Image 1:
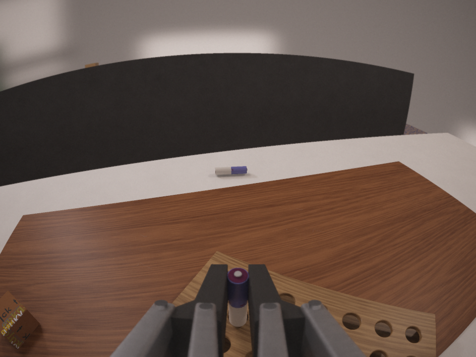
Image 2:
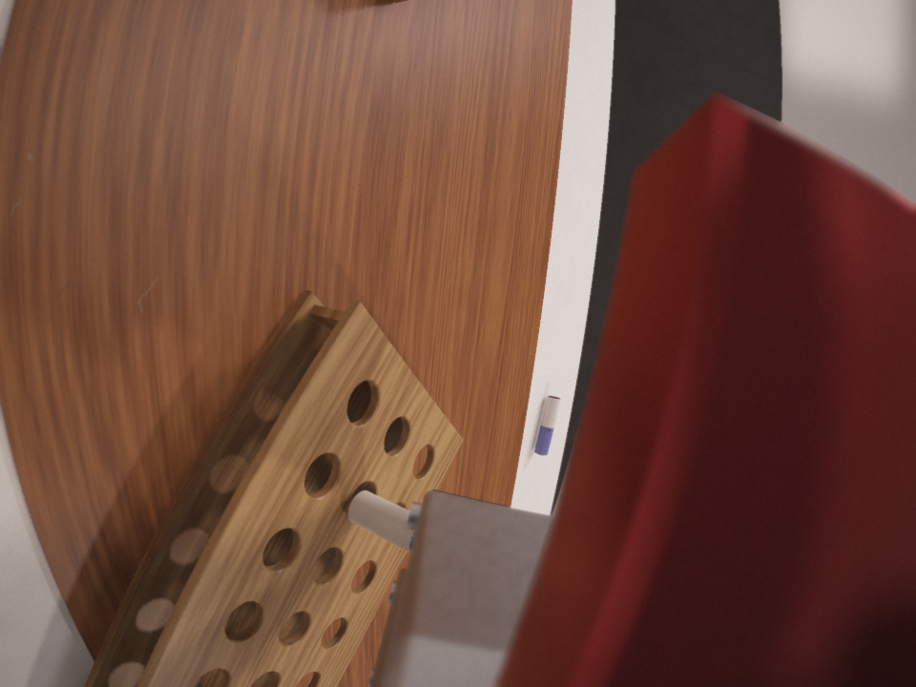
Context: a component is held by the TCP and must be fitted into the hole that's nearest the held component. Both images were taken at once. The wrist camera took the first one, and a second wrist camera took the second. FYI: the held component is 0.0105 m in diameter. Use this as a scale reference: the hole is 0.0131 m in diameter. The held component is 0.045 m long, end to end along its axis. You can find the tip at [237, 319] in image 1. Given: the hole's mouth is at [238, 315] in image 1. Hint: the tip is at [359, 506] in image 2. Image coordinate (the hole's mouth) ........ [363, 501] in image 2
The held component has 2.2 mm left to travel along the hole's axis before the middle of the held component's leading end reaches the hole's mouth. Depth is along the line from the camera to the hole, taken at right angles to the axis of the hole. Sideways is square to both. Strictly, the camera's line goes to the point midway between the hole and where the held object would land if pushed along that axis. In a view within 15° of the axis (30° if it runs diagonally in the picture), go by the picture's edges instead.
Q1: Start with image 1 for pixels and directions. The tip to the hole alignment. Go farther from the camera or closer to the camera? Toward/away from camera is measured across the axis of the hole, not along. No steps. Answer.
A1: farther
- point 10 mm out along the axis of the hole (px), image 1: [238, 306]
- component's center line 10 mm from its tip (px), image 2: [385, 519]
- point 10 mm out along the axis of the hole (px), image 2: [389, 514]
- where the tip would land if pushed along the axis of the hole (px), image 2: [353, 503]
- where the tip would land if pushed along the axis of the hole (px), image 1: [237, 321]
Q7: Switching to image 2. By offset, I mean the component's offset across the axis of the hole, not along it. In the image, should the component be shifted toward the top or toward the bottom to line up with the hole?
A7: Toward the top
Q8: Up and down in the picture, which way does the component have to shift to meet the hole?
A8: Up
